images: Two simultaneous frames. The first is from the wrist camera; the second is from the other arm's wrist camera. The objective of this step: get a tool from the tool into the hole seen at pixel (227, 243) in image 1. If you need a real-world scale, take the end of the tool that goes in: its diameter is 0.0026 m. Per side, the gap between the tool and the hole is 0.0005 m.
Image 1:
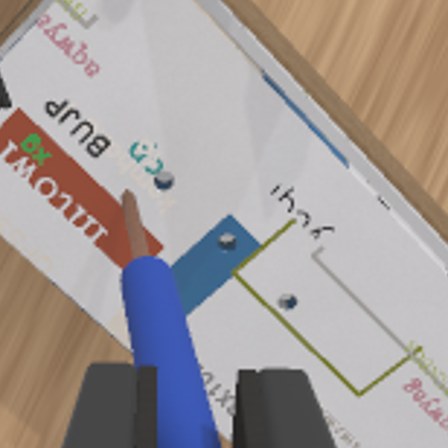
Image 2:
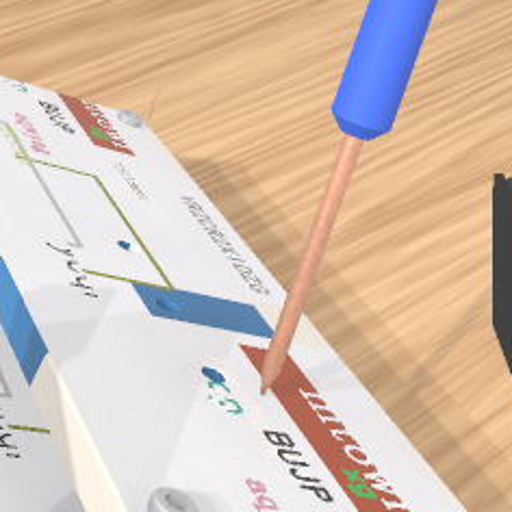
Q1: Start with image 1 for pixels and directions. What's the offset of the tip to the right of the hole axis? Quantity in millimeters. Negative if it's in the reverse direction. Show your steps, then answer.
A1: Tip at (126, 190), hole at (227, 243)
Gap along the axis ≈ 0.2 mm
Pushed straight in, it lands at (126, 190)
Its miss has a component of 101.1 px left
Scale that way ≈ 5.55 px/mm
Offset = 101.1 / 5.55 = 18.2 mm
Answer: -18.2
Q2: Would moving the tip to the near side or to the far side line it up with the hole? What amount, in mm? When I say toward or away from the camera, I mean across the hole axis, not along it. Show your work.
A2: Image 1: tip at (126, 190), hole at (227, 243)
Image 2: tip at (261, 394), hole at (167, 305)
Let g be the gap along the axis, d the offset away from image 1's camera, and s the offset to the right in image 1
s ≈ -18.2 mm
In image 1 it looks -11.3 mm out along the axis: 0.38 g + 0.92 d + 0.11 s = -11.3
In image 2 it looks -4.8 mm out along the axis: 0.93 g + 0.37 d + 0.06 s = -4.8
Solving: g = 0.0 mm, d = -10.1 mm
Answer: far side, 10.1 mm
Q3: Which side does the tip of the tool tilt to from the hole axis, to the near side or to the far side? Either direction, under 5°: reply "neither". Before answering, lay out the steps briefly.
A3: If it were straight, the tool would be seen about 20° from end-on
It's seen about 21° from end-on
Its tail end leans 21 - 20 = 1° to the far side, so its tip points to the near side
Answer: neither
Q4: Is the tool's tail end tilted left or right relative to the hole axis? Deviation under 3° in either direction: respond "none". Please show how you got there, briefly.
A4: Tip at (126, 190)
50 mm back along its center line: (154, 315)
If it were straight, that would be at (111, 312)
The difference has a component of 43.3 px right
At about 7.14 px/mm, that's 43.3 / 7.14 = 6.1 mm
Its tail end leans asin(6.1 / 50) = 7° that way, so its tip points left
Answer: right
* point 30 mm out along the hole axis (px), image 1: (233, 315)
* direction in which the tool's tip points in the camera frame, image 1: [-0.07, -0.50, 0.86]
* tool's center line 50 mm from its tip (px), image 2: (390, 36)
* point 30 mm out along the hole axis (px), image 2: (259, 118)
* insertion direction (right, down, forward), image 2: [-0.44, 0.89, 0.13]
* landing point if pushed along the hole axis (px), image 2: (261, 396)
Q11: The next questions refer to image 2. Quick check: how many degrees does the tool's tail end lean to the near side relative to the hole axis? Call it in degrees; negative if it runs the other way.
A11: -1
